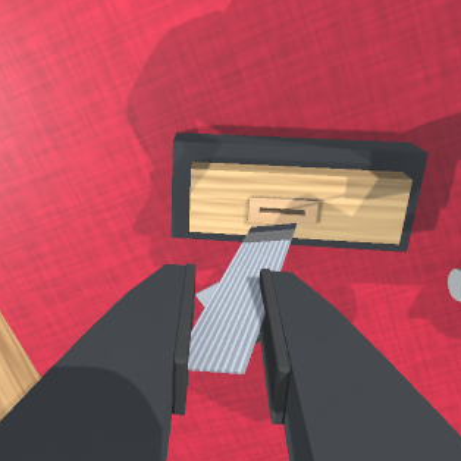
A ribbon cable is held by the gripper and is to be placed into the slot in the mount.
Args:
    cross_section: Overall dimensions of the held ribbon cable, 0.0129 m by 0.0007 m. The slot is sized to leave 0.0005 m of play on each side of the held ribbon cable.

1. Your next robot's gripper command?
Swing the ribbon cable's tail end 17 deg right and 6 deg away from the camera, pivoting on its tip. Roll it 18 deg clockwise, as seen from its tail end. Move the ribbon cable 3.8 mm right and 1.4 mm away from the camera. Then slide it straight in.

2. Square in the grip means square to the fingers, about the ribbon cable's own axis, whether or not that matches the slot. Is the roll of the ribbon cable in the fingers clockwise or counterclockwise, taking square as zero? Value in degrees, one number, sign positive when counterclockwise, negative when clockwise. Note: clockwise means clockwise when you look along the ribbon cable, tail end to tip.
18

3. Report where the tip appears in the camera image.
[273, 226]

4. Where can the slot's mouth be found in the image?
[282, 211]

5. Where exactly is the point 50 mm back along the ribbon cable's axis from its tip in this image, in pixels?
[217, 345]

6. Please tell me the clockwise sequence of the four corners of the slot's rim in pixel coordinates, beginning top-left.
[259, 208], [306, 210], [305, 215], [259, 212]

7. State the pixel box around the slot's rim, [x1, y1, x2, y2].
[259, 208, 306, 215]

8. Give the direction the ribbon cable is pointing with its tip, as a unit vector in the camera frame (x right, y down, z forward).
[0.39, -0.28, 0.88]

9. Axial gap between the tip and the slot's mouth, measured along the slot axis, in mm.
9.9 mm

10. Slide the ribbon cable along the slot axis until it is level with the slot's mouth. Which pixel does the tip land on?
[269, 211]

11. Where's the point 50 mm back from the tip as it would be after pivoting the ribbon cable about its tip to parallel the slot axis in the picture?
[310, 363]

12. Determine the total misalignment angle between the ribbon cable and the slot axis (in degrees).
18 deg
